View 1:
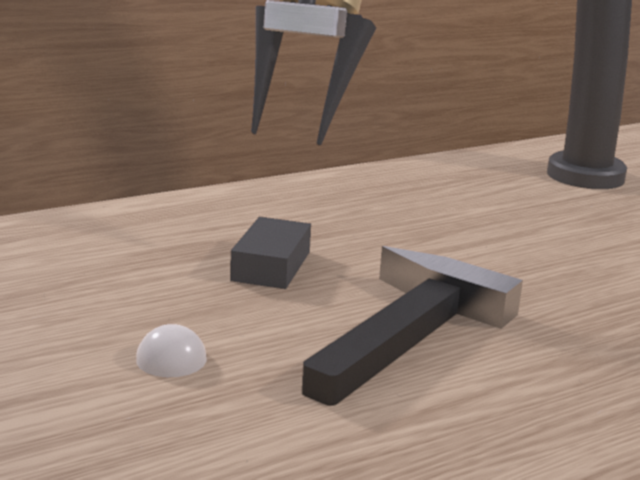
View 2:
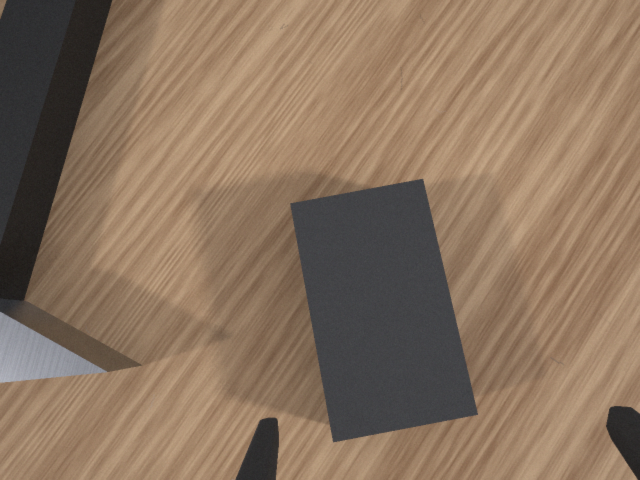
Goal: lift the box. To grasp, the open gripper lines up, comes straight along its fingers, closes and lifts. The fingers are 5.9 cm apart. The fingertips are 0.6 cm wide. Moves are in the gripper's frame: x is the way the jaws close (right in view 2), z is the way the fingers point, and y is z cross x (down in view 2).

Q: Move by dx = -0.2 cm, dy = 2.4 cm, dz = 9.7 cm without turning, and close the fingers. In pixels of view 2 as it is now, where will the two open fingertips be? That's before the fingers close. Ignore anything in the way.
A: (299, 304) and (453, 298)

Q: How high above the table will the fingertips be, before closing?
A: 1.4 cm

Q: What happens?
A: It's held firmly, and lifts cleanly.

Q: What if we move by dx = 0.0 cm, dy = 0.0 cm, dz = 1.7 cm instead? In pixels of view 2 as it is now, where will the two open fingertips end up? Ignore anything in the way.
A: (283, 371) and (560, 362)

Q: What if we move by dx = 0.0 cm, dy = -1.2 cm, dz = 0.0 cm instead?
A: (273, 369) and (618, 357)
